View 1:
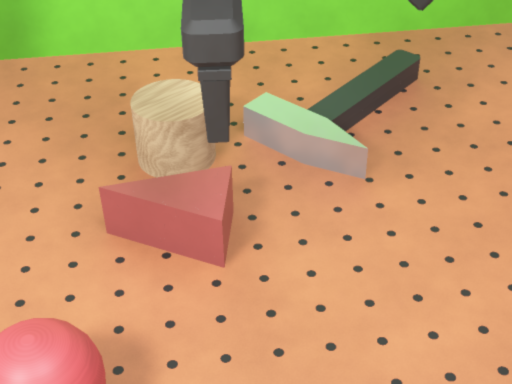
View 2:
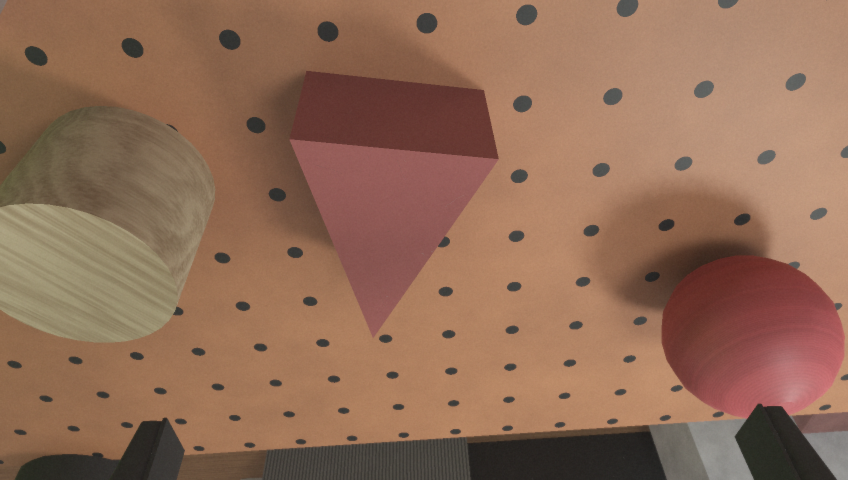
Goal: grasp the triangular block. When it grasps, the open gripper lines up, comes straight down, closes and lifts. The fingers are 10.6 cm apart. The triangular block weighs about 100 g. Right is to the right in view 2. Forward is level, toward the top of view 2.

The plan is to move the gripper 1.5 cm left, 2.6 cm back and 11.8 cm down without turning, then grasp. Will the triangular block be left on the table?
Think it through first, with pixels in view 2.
Open fingertips: (246, 170) and (538, 167)
Their height above the table: 1.2 cm
Way in: clear.
The fingers overlap it by 3.0 cm from their tips.
Width at the pads: 4.5 cm
Once gripped, the pads press on it about 20° from head-on.
Weight: about 100 g
Center of mass: (387, 186), 0.1 cm horizontally from the middle of where it's gripped
The pads can hold that.
Answer: No.
